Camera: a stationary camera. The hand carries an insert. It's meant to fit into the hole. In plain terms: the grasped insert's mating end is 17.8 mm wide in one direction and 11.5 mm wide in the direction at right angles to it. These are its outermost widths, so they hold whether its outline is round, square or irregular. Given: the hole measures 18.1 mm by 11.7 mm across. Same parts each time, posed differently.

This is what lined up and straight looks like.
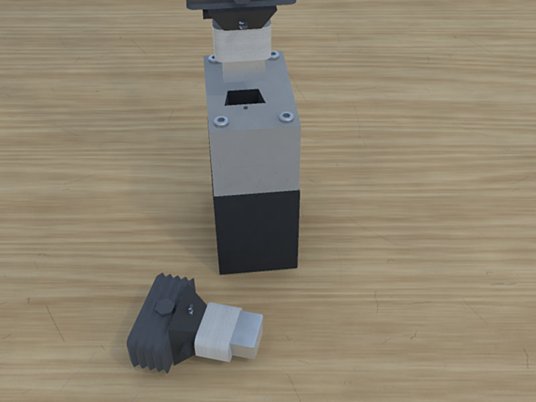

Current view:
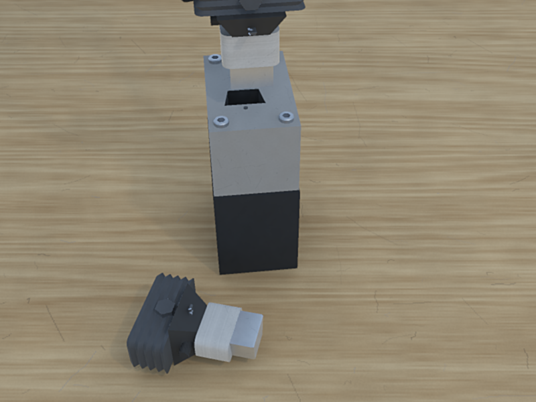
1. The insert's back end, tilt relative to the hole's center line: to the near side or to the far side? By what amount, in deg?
0.0°
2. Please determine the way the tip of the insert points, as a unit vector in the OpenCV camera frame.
[0.01, 0.74, 0.67]

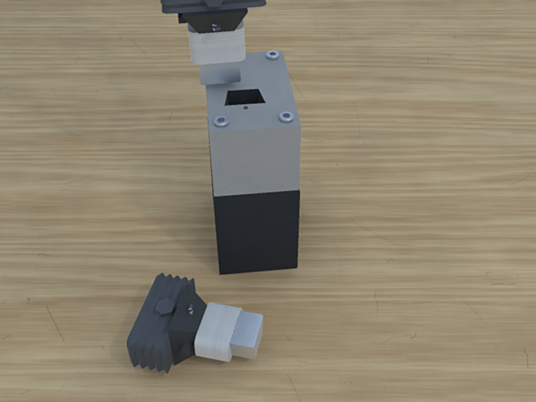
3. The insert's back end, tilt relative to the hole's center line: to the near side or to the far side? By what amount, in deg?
far side, 2.7°
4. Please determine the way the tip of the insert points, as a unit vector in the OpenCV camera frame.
[0.03, 0.77, 0.64]

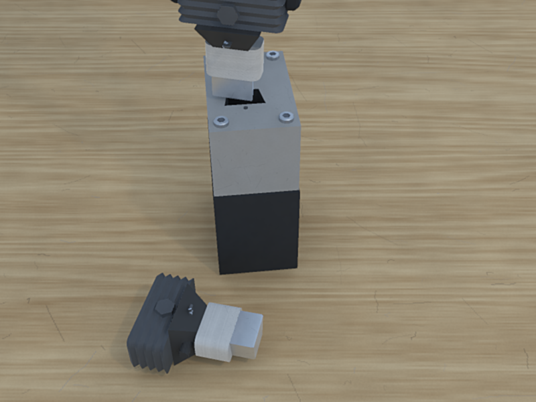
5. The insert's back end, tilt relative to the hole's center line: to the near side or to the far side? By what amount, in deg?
near side, 0.6°
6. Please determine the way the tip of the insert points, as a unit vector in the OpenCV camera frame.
[-0.02, 0.74, 0.68]

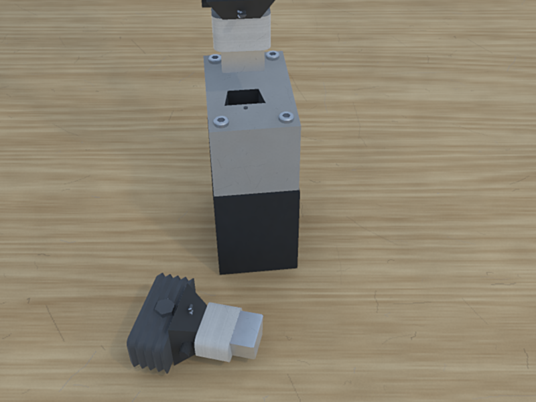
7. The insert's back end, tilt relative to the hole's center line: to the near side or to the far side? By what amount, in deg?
0.0°
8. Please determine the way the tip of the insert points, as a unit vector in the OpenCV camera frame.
[0.01, 0.74, 0.67]

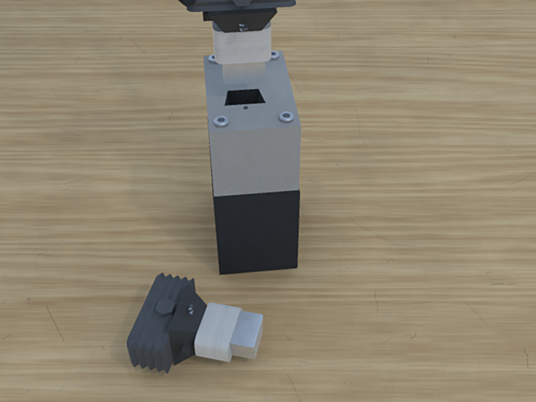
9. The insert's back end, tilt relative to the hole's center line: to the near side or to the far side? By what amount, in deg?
0.0°
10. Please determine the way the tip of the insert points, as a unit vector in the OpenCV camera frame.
[0.01, 0.74, 0.67]

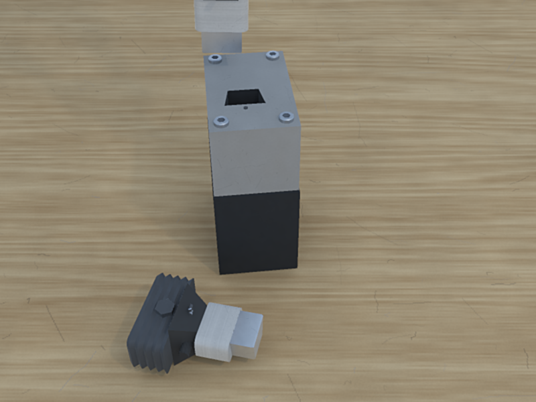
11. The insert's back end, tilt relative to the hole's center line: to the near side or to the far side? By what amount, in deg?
far side, 3.9°
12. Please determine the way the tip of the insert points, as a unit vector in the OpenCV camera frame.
[-0.02, 0.79, 0.62]

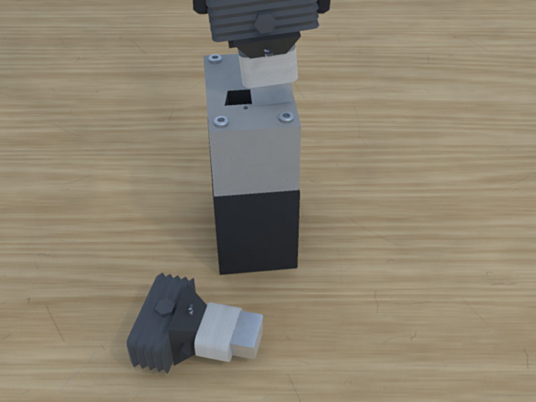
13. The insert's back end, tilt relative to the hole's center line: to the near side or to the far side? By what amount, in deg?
near side, 1.8°
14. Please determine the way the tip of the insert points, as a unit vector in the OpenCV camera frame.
[0.09, 0.72, 0.69]
